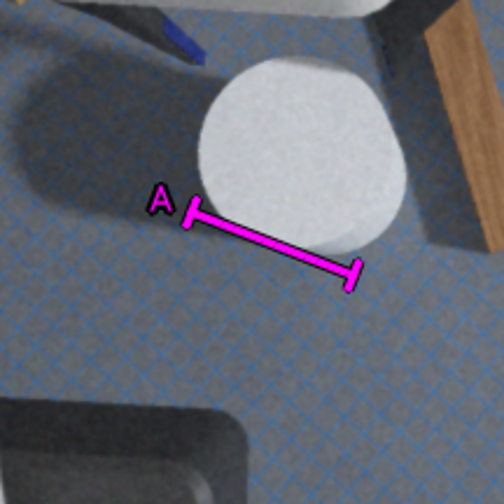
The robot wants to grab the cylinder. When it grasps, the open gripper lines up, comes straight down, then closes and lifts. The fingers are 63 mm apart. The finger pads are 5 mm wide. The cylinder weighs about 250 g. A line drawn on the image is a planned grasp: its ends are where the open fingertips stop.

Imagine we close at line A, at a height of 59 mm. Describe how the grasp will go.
It slips out as the fingers close.
